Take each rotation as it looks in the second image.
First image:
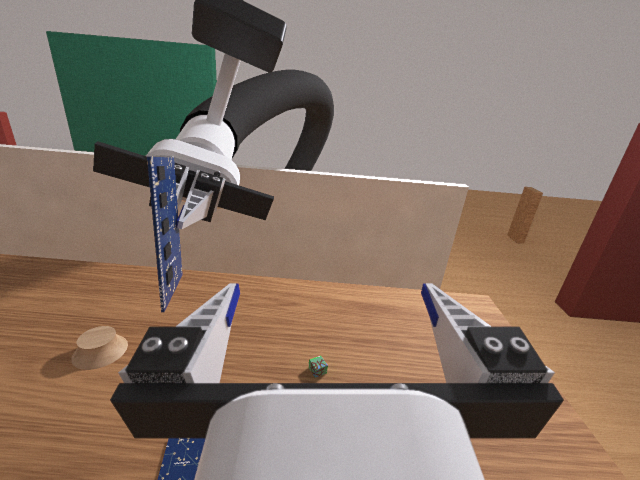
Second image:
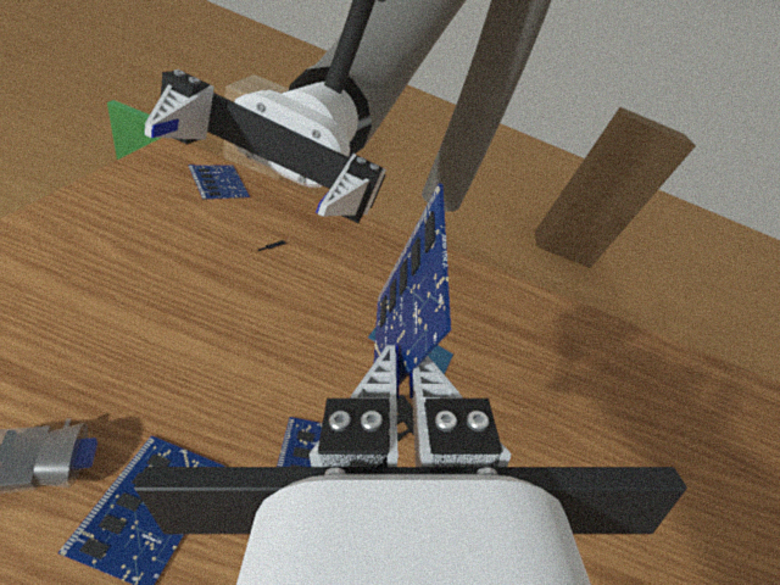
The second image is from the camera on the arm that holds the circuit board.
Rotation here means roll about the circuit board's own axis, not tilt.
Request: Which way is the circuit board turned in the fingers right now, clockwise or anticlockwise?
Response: clockwise
